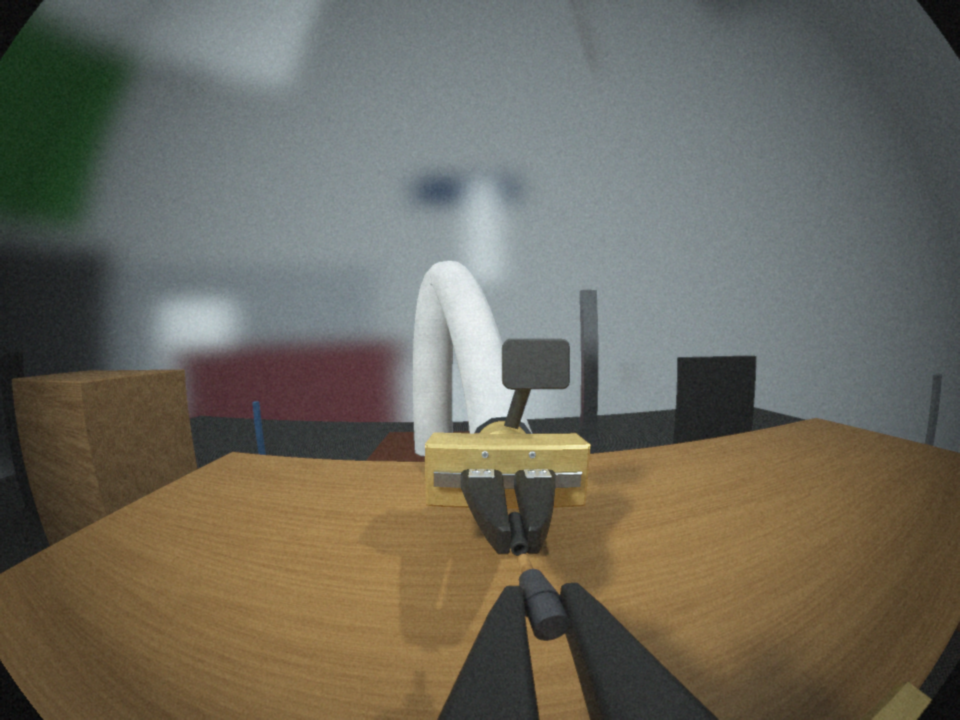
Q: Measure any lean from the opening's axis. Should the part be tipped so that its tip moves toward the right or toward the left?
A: Its tip should move toward the right.

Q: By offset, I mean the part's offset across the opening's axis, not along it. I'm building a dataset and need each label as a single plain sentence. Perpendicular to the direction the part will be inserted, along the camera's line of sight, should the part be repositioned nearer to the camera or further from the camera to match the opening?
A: It should be repositioned further from the camera.

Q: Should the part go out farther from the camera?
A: Yes

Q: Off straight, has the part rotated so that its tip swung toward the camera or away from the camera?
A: Toward the camera

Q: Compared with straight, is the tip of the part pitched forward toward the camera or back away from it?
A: The tip is pitched forward toward the camera.
